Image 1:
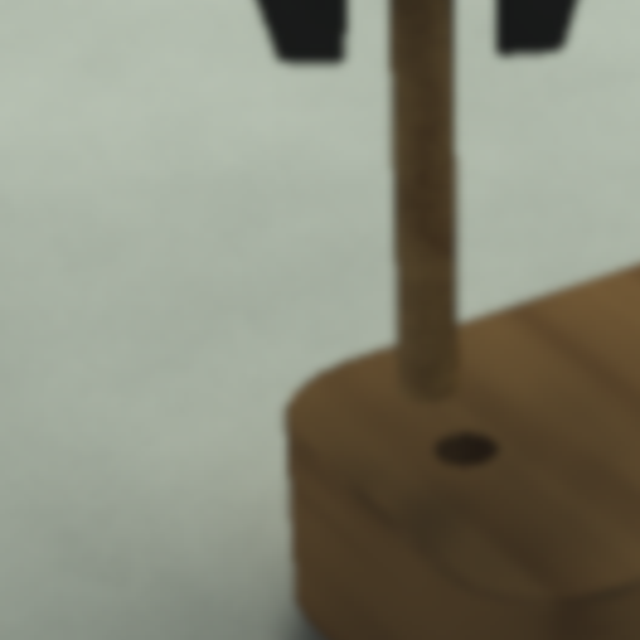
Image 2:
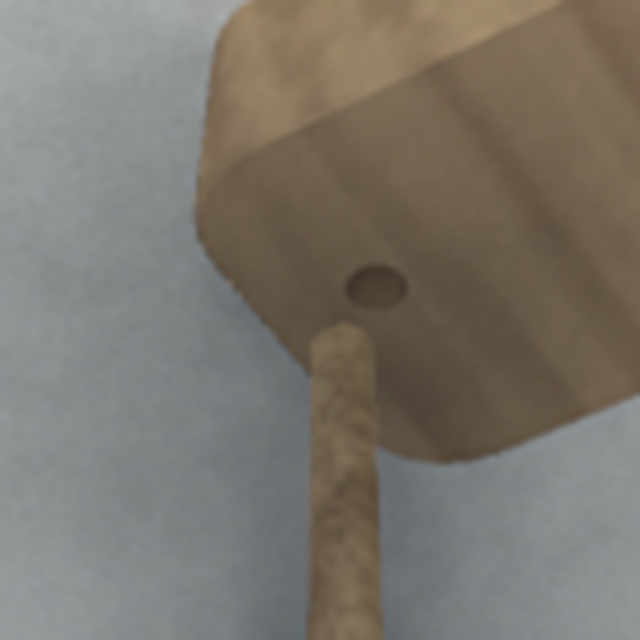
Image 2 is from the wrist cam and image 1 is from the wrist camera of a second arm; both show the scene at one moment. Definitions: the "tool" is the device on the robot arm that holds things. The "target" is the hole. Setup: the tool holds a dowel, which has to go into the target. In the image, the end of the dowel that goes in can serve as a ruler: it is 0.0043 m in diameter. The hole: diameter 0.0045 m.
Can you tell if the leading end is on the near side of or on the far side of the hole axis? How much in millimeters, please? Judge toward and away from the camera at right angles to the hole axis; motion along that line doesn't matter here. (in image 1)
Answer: Far side, 0.4 mm
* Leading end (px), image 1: [428, 386]
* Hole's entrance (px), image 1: [465, 449]
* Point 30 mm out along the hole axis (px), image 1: [458, 56]
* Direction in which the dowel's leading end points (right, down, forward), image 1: [0.08, 0.82, 0.57]
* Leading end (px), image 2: [342, 348]
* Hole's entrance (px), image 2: [376, 288]
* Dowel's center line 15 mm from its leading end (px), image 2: [344, 583]
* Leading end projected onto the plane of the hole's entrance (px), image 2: [342, 284]
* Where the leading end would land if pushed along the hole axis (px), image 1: [430, 447]
